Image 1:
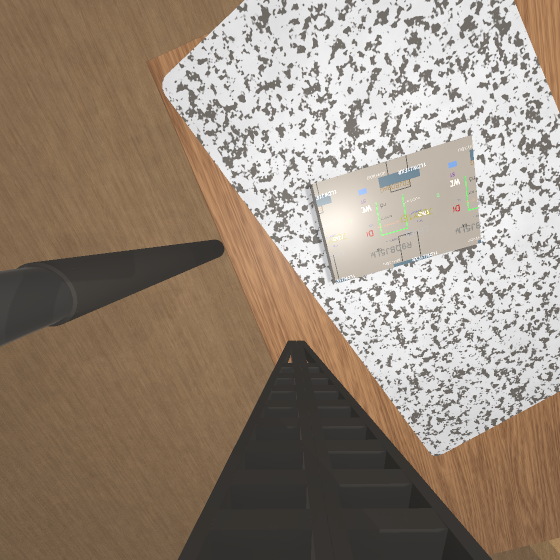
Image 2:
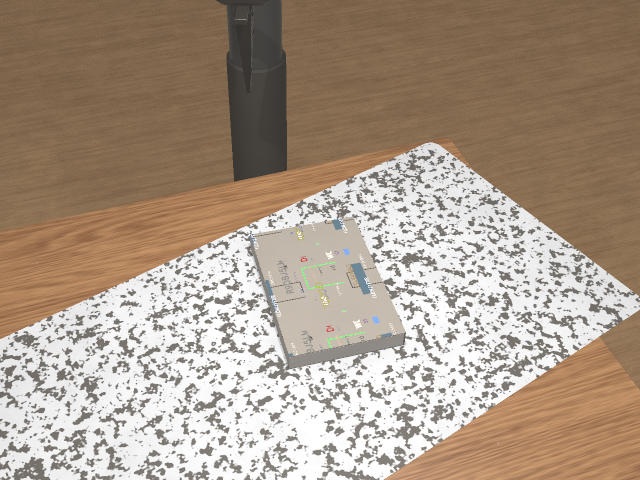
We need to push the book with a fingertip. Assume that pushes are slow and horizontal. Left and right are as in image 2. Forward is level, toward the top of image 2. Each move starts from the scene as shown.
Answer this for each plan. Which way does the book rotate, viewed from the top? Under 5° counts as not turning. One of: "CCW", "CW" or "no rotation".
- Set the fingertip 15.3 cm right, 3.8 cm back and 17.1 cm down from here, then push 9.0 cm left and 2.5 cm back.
CCW
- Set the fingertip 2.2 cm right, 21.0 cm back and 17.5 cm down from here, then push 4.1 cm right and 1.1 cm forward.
CCW
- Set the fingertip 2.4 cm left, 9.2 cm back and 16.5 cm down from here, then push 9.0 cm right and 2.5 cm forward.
CW
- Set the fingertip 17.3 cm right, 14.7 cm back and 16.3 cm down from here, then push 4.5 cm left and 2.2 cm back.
CW
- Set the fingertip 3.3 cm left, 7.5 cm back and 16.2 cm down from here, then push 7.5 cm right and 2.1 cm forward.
CW
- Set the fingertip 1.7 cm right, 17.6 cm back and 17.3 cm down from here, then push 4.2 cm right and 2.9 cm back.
CCW
